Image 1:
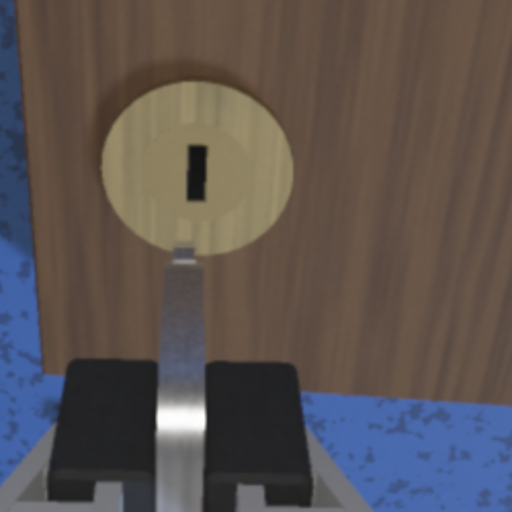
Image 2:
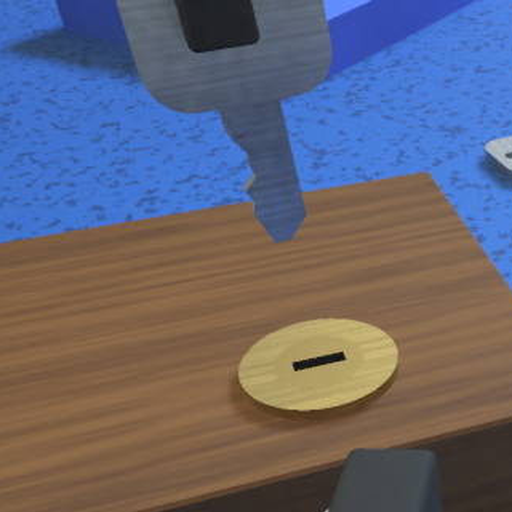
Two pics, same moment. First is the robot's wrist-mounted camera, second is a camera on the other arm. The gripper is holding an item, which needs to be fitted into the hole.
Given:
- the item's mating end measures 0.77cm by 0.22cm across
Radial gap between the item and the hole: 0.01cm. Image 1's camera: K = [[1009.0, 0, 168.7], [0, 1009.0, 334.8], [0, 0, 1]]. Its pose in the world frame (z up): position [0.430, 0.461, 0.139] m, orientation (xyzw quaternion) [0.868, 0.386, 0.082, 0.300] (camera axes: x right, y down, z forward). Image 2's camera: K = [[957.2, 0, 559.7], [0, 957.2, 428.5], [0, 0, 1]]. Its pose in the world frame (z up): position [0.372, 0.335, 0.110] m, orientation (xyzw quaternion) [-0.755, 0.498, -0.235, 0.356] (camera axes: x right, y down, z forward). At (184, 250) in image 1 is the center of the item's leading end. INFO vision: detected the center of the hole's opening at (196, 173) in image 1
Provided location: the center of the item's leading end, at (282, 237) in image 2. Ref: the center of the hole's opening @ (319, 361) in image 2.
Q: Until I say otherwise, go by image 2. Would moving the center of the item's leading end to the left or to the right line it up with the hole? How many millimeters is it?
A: 2 mm right
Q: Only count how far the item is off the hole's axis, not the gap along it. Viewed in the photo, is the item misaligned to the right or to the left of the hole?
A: Left
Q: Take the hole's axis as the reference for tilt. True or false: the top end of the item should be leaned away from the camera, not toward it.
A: False
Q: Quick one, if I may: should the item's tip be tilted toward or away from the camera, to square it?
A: Away
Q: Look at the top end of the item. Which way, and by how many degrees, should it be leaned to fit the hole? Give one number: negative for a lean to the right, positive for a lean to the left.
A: -2°
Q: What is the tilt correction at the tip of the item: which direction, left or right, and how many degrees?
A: Left, 2°
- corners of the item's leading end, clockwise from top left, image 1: (173, 240), (194, 241), (194, 259), (173, 259)
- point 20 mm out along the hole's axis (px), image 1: (184, 256)
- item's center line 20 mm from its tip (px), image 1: (182, 357)
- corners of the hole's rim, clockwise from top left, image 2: (291, 362), (343, 351), (346, 360), (294, 371)
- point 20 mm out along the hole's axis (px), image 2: (296, 245)
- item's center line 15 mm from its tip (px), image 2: (255, 131)
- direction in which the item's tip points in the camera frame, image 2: [0.06, 0.80, 0.60]
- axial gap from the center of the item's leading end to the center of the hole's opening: 21 mm
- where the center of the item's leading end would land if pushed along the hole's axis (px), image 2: (308, 363)
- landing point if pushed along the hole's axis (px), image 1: (197, 161)
